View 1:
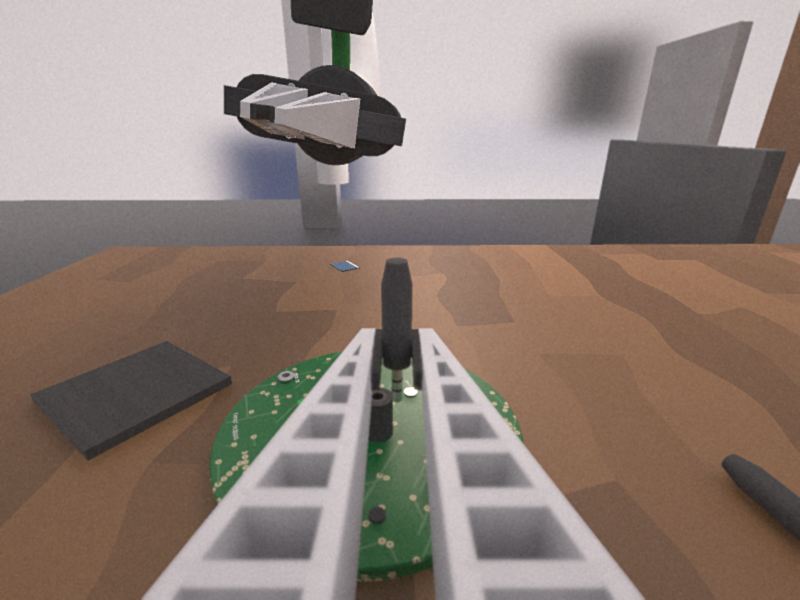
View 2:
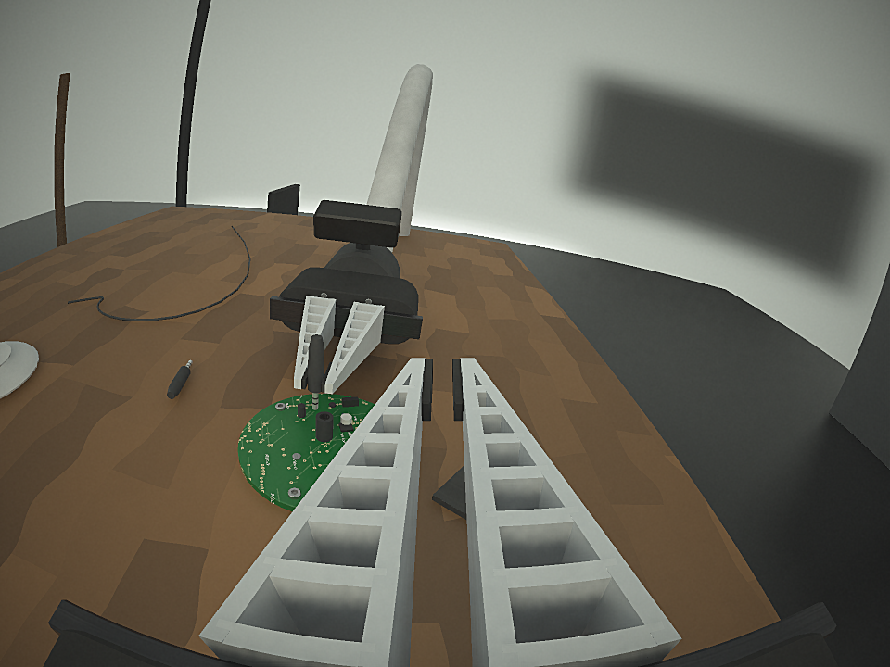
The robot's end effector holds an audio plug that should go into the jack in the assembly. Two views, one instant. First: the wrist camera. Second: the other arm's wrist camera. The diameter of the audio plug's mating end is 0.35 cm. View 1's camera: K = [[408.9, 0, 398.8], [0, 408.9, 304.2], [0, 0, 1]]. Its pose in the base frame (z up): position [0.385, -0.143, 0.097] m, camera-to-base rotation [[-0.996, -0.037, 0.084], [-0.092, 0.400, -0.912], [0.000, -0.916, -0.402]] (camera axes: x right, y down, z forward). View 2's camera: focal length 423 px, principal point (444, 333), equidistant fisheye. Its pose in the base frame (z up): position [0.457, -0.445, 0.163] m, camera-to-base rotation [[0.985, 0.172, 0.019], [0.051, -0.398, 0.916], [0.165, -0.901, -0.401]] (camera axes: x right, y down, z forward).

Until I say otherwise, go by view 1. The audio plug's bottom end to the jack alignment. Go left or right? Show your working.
Tip at (397, 400), jack at (377, 396)
Gap along the axis ≈ 1.6 mm
Pushed straight in, it lands at (397, 404)
Its miss has a component of 19.5 px right
Scale that way ≈ 3.07 px/mm
Offset = 19.5 / 3.07 = 6.4 mm
Answer: Left
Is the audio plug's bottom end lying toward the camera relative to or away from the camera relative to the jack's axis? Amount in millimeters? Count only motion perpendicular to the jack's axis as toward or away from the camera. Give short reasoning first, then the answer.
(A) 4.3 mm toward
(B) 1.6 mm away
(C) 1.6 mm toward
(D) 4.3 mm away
View 1: tip at (397, 400), jack at (377, 396)
View 2: tip at (315, 408), jack at (324, 416)
Let g be the gap along the axis, d the offset away from view 1's camera, and s the offset to the right in view 1
s ≈ 6.3 mm
In view 1 it looks -1.4 mm out along the axis: 0.81 g + 0.59 d - 0.02 s = -1.4
In view 2 it looks 4.4 mm out along the axis: 0.8 g - 0.59 d + 0.09 s = 4.4
Solving: g = 1.6 mm, d = -4.3 mm
Answer: A
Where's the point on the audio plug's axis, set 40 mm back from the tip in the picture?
(396, 283)
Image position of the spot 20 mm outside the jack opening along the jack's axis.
(376, 343)
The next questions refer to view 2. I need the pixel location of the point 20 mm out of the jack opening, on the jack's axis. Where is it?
(325, 387)
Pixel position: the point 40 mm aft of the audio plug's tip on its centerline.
(316, 347)
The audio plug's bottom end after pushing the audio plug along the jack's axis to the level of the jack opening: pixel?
(315, 411)
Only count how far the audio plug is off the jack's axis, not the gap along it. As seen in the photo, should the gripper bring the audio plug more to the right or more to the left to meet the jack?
It should bring it more to the right.
